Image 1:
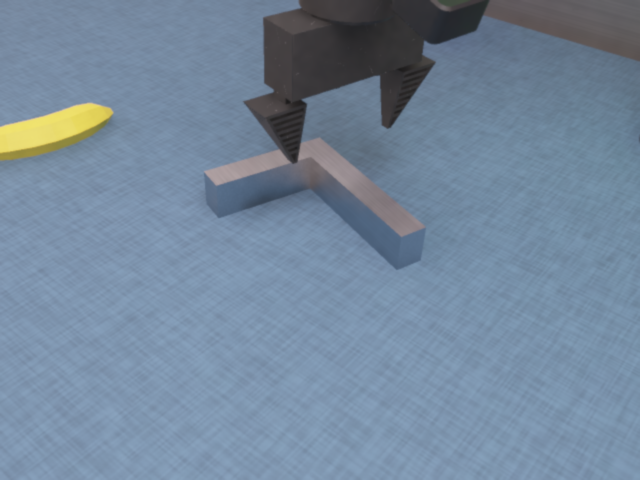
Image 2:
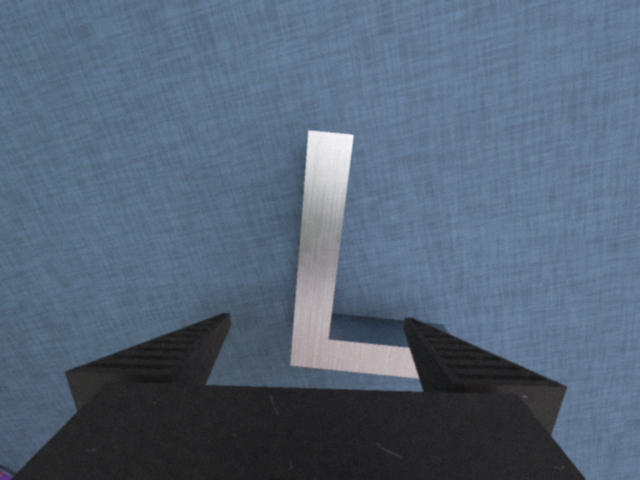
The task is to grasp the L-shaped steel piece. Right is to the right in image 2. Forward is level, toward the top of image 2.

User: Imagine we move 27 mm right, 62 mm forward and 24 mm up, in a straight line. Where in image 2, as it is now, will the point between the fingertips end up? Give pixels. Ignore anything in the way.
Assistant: [398, 196]

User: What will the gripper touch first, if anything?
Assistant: Nothing
